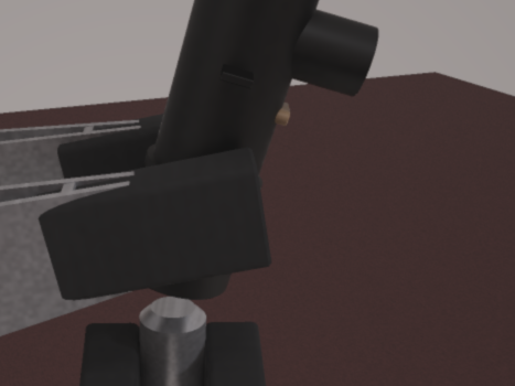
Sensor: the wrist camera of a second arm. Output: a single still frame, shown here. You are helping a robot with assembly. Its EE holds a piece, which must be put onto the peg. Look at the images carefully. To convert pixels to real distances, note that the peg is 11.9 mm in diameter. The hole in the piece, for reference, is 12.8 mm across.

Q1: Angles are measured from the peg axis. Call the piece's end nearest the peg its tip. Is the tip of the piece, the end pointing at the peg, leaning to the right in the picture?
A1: No
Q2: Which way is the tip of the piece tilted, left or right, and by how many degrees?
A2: Left, 15 degrees
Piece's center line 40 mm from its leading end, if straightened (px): [176, 23]
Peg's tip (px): [172, 306]
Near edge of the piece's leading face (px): [172, 297]
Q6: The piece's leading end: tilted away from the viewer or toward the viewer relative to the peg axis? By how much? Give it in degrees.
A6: Away, 1 deg
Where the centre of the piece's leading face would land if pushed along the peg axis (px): [172, 311]
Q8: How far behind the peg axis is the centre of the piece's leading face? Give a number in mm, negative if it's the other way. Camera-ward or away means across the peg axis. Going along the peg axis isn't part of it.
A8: -2
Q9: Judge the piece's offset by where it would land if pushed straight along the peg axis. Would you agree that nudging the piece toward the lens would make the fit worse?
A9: Yes
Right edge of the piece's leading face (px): [226, 284]
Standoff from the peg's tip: 8 mm
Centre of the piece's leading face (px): [173, 271]
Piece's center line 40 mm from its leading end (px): [245, 33]
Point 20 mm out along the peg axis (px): [174, 200]
